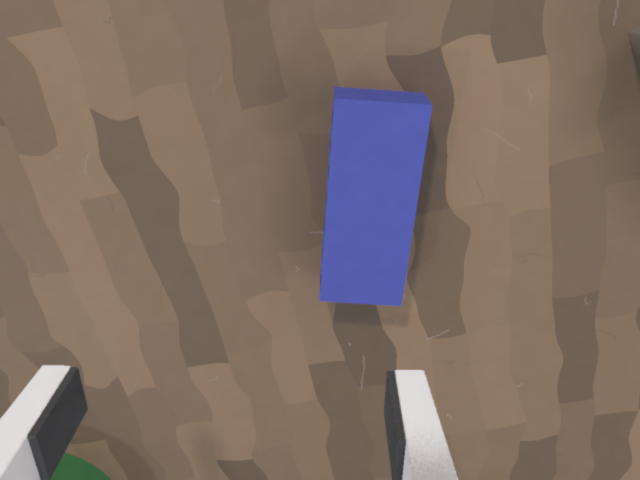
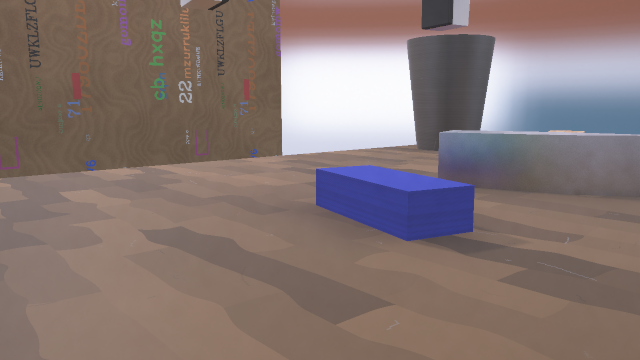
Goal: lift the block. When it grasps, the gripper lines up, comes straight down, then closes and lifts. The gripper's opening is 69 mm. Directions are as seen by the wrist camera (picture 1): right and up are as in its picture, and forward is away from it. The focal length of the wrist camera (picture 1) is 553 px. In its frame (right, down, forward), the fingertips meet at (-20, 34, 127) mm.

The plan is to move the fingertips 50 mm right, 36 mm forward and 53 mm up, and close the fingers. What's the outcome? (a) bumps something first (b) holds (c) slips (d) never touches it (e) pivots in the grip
b

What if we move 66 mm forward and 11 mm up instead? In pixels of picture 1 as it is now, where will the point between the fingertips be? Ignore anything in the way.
(263, 307)

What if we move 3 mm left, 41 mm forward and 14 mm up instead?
(244, 307)

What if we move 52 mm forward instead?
(259, 345)

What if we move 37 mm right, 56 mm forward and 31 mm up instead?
(371, 250)

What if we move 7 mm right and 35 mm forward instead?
(276, 357)

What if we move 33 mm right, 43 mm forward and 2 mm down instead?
(364, 357)
